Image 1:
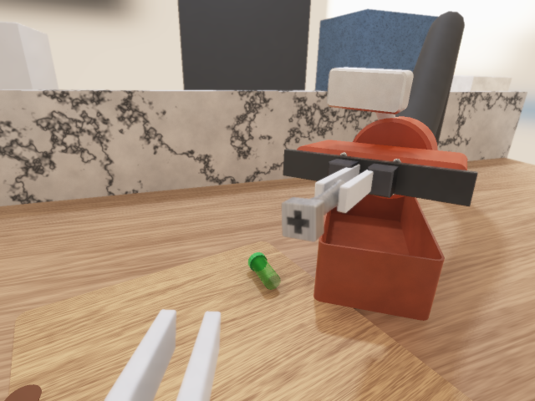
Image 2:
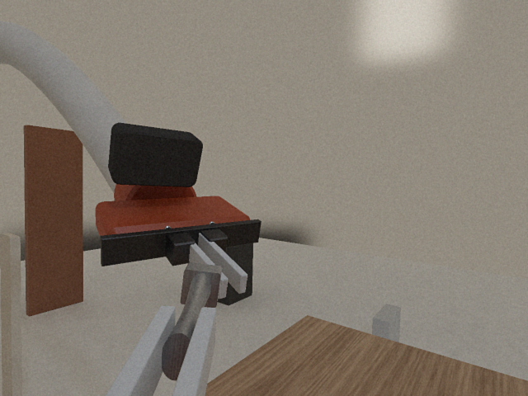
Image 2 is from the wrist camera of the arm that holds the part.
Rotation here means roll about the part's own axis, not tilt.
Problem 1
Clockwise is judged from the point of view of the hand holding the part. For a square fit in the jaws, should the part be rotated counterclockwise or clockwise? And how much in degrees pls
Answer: 5 degrees counterclockwise

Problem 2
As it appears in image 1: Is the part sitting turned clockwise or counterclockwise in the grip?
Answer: counterclockwise

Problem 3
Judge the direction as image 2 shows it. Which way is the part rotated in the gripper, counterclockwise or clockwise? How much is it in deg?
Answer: 5 degrees clockwise
